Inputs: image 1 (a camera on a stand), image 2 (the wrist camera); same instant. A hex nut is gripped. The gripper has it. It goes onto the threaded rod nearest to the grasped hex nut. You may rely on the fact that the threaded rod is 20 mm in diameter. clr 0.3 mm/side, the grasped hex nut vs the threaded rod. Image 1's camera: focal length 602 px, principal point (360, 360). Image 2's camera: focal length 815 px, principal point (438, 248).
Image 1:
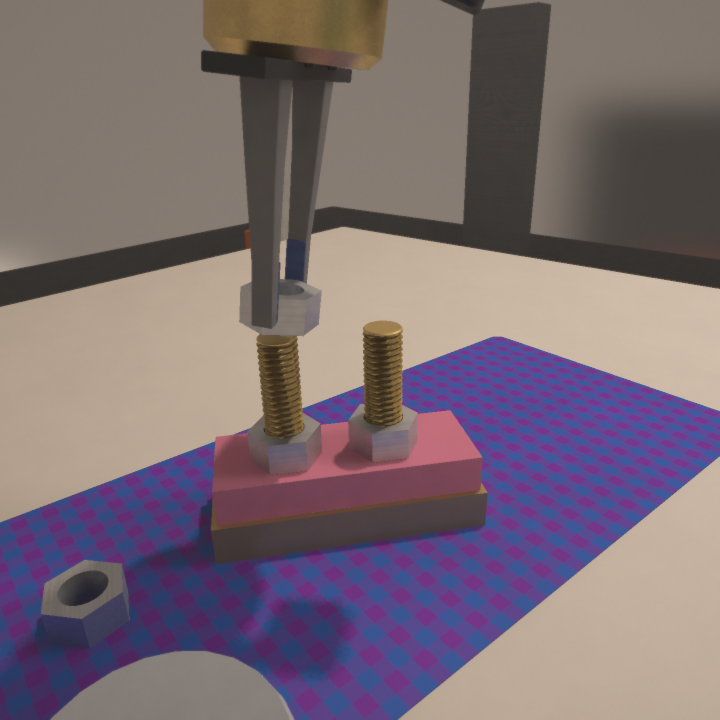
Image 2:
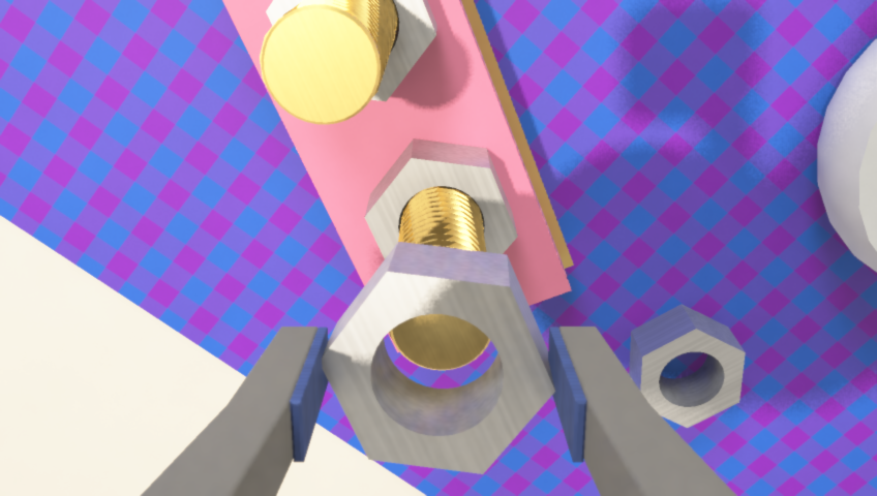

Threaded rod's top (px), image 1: (276, 336)
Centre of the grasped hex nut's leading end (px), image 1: (279, 323)
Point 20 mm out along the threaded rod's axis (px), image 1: (273, 295)
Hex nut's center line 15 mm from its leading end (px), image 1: (281, 292)
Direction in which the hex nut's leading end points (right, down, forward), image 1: [-0.11, 0.92, 0.38]
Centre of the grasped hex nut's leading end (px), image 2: (442, 334)
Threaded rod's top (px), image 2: (441, 327)
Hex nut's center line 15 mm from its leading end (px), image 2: (437, 371)
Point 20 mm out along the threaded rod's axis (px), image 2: (441, 387)
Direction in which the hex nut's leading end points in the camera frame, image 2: [0.05, -0.28, 0.96]
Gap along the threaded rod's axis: 6.5 mm
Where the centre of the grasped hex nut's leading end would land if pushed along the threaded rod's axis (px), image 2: (442, 317)
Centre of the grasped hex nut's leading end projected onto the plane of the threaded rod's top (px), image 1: (280, 336)

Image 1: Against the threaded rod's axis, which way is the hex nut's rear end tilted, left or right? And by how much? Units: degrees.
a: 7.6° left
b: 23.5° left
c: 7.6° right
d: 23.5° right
c

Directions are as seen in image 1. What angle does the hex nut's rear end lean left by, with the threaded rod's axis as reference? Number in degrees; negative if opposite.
-7.6

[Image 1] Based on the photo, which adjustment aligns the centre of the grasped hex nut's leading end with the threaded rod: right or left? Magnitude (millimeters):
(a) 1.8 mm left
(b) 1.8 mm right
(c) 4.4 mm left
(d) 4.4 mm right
a

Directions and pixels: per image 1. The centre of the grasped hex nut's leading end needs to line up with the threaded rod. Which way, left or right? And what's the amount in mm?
Left, 1.8 mm

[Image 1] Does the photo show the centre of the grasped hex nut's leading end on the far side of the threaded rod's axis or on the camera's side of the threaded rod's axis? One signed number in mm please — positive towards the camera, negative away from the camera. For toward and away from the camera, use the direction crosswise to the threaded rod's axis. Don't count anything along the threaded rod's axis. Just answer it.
0.8

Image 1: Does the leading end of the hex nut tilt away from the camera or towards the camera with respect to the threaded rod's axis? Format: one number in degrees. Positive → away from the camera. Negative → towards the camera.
-0.3

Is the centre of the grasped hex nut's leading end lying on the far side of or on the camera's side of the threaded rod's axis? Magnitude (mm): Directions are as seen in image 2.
Camera's side, 2.0 mm

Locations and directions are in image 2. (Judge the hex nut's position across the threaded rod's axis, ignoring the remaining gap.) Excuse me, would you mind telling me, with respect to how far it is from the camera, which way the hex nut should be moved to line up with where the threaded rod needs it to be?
Farther from the camera
